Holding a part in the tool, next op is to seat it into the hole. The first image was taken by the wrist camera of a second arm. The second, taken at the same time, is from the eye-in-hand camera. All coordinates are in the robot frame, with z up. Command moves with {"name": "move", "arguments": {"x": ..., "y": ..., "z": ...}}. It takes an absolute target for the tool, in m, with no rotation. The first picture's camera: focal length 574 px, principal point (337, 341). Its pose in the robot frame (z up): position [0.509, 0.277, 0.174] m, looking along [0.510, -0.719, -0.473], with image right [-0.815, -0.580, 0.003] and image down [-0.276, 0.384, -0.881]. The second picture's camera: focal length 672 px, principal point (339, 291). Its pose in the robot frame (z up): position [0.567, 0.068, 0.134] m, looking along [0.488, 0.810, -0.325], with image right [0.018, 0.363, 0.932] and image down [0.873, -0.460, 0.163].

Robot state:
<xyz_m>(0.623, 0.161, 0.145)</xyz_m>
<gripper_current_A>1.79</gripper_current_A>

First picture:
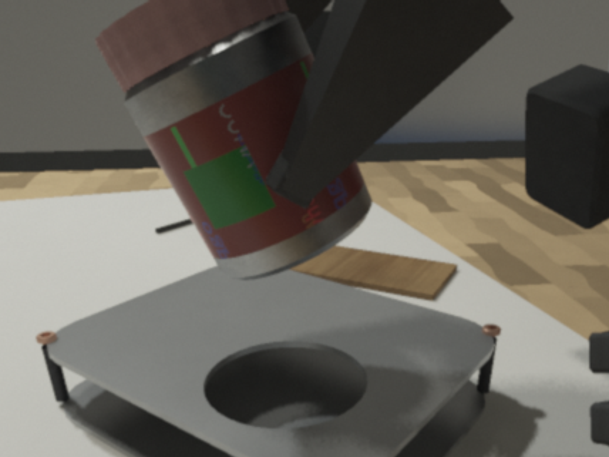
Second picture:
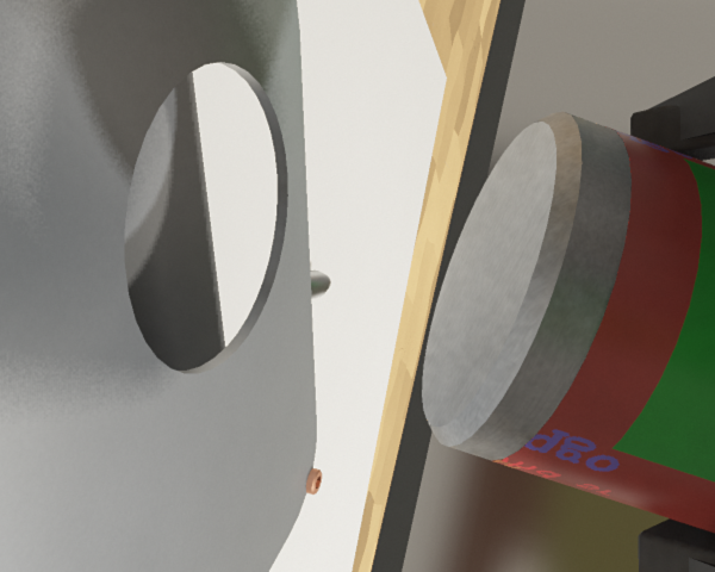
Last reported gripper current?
1.79 A

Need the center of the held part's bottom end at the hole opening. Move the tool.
{"name": "move", "arguments": {"x": 0.624, "y": 0.168, "z": 0.100}}
